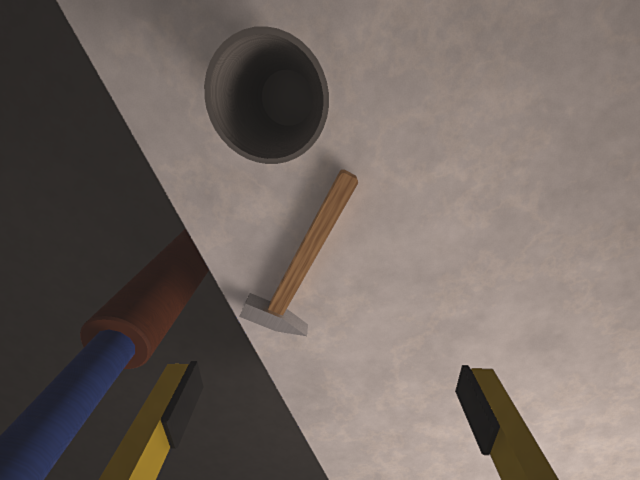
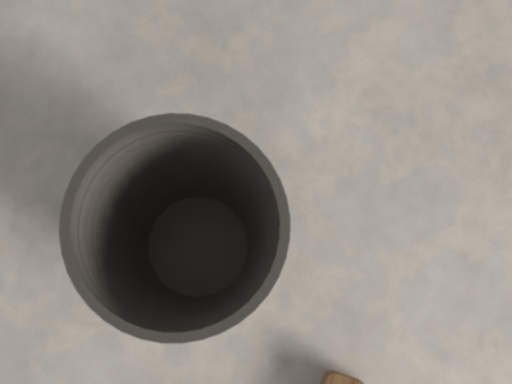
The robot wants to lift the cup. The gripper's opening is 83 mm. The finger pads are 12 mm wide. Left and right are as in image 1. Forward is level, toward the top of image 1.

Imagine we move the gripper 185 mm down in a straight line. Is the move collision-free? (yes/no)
yes
